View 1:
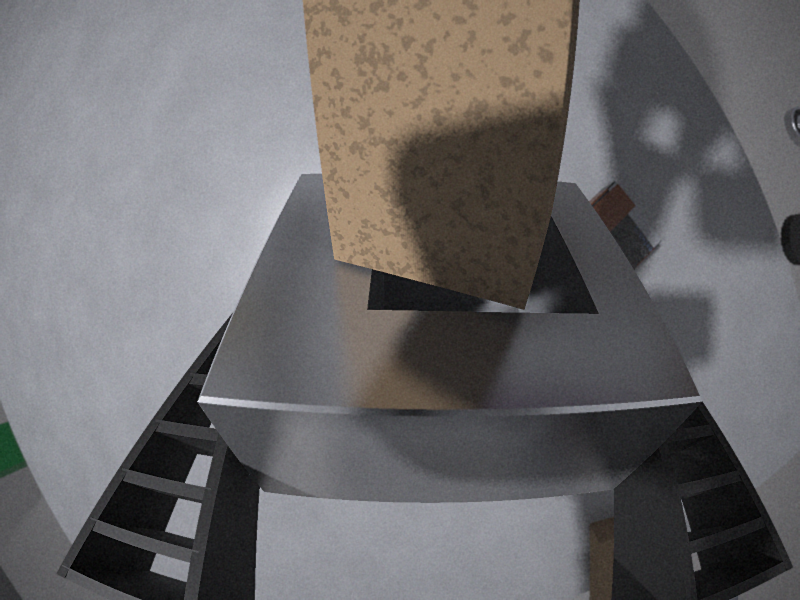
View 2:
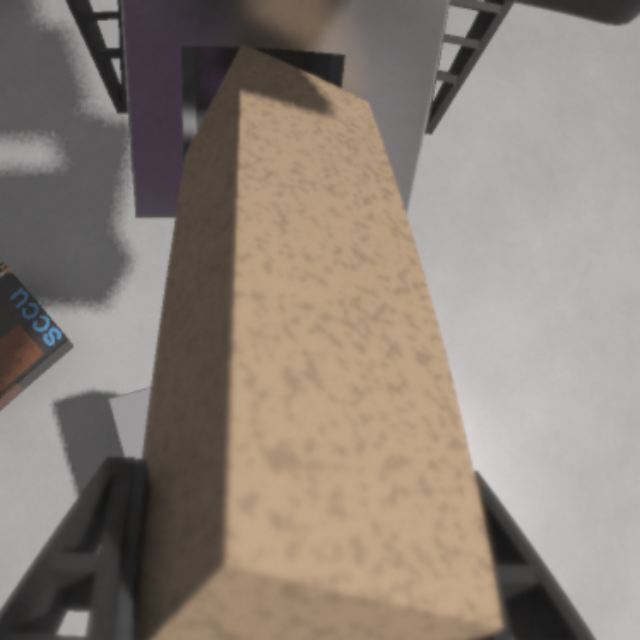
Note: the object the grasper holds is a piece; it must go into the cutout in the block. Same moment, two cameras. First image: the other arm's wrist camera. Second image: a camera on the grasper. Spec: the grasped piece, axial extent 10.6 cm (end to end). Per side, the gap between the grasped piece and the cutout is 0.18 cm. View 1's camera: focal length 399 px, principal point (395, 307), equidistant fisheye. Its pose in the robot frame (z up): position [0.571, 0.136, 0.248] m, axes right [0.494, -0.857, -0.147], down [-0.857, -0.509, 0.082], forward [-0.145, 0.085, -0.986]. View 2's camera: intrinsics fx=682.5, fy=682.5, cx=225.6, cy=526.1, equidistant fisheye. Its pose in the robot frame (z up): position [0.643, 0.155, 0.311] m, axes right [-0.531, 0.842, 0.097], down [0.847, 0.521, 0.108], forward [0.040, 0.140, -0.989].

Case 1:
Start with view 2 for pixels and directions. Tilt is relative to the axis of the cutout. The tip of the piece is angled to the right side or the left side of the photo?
It is angled to the left side.
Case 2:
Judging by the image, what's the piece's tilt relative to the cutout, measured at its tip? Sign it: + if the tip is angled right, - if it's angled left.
-1.7°
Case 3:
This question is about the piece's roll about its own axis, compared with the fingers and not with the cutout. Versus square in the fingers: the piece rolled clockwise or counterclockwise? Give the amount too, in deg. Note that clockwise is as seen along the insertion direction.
Clockwise, 23.6°
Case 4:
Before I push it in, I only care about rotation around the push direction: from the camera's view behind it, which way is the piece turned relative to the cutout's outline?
Clockwise
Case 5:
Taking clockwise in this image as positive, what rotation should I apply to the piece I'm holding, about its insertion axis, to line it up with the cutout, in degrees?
-23.5°
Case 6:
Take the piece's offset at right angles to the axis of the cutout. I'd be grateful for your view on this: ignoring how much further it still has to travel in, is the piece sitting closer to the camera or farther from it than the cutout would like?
farther
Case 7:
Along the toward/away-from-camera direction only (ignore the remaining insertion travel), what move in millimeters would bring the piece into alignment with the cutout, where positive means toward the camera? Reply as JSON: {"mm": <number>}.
{"mm": 1.4}
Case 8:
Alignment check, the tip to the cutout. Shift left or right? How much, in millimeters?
Left, 3.0 mm
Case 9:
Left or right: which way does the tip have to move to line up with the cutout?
Left
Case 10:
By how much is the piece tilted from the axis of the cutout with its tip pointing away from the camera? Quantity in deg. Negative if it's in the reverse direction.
-1.6
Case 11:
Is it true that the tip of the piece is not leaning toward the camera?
No
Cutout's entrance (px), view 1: (475, 242)
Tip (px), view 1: (455, 232)
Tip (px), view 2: (275, 126)
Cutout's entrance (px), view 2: (260, 118)
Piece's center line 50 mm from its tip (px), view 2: (284, 273)
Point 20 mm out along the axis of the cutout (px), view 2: (258, 160)
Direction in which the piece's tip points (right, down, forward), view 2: [0.03, -0.85, 0.52]
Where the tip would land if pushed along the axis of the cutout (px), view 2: (275, 124)
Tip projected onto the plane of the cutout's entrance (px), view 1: (455, 236)
